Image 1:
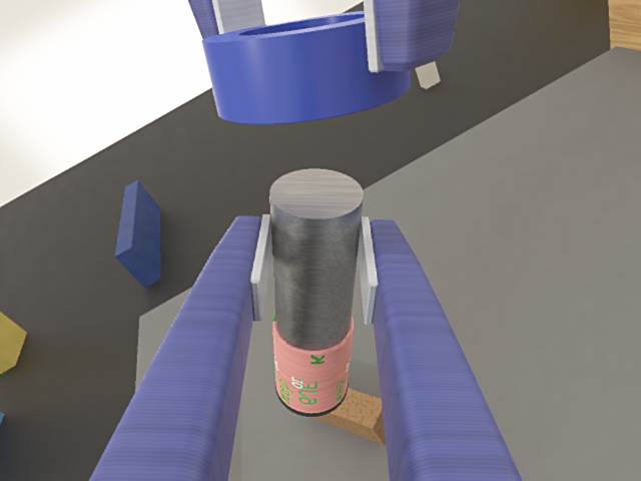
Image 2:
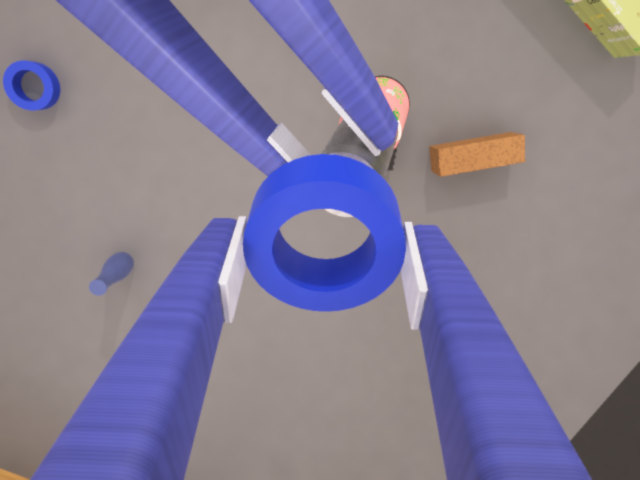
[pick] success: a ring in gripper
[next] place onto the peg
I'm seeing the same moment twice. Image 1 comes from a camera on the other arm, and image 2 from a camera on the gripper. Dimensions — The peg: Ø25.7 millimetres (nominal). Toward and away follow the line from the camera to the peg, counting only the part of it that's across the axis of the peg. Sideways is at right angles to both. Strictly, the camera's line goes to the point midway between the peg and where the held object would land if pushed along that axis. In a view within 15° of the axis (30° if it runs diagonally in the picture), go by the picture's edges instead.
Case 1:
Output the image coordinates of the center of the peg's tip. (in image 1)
(316, 192)
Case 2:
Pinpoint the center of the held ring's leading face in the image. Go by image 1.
(313, 97)
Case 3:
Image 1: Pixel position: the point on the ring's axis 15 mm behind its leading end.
(303, 27)
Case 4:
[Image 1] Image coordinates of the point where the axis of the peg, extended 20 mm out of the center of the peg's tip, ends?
(318, 123)
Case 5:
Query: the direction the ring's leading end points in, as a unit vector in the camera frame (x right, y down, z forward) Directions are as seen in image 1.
[0.13, 0.87, 0.48]
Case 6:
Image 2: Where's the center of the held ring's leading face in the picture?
(325, 221)
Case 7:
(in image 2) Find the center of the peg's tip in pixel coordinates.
(343, 185)
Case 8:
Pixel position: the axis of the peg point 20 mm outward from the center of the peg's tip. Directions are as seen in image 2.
(330, 215)
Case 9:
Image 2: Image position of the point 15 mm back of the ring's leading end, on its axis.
(324, 251)
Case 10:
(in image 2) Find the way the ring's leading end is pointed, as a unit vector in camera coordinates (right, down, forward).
[0.03, -0.58, 0.81]
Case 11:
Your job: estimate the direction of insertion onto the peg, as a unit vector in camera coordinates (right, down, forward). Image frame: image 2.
[0.26, -0.56, 0.79]
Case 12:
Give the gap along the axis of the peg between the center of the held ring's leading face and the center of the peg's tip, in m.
0.0271 m
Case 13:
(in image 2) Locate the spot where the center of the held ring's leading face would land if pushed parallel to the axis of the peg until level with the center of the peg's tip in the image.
(344, 180)
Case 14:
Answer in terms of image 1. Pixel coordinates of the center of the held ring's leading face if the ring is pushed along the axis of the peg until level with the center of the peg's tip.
(311, 194)
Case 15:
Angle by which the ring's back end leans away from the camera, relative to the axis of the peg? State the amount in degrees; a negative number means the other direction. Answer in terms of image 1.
9
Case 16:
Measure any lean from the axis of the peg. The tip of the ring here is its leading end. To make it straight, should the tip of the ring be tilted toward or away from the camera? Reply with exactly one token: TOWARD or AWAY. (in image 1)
AWAY
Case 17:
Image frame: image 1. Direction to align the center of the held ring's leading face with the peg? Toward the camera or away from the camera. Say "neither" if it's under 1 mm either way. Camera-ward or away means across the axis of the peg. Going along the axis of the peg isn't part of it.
Away
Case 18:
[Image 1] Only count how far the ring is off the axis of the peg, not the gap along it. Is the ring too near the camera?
Yes
